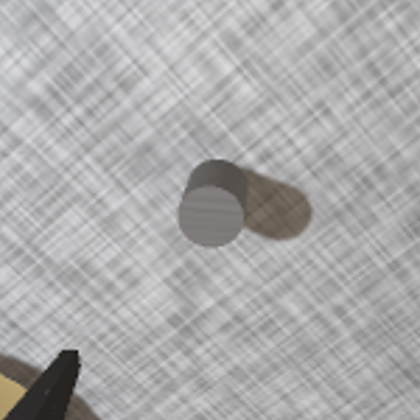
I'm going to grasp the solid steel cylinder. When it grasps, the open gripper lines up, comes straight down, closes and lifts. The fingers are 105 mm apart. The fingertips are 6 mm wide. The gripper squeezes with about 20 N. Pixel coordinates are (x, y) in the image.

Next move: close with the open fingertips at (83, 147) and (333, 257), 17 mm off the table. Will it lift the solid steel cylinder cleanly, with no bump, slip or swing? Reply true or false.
true
